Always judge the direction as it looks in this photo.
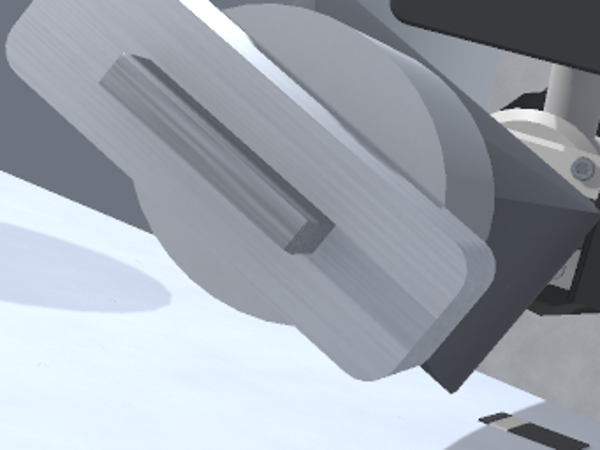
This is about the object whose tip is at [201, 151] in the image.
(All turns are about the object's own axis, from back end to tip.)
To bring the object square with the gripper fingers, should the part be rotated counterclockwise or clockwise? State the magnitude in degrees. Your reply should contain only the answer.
24° counterclockwise
